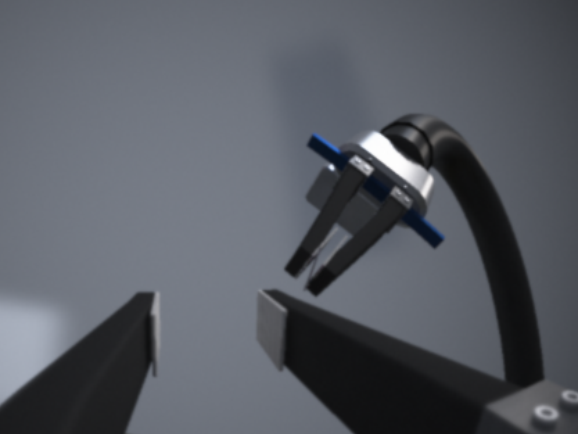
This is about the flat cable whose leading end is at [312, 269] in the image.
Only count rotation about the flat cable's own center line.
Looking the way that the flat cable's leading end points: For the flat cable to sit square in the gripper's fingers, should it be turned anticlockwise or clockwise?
anticlockwise
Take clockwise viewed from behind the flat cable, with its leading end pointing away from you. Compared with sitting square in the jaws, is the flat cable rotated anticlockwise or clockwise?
clockwise
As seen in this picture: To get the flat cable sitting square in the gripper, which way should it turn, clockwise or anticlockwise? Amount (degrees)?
clockwise, 19 deg
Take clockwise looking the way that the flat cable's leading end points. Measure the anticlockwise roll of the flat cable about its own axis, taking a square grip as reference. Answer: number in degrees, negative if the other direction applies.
-19
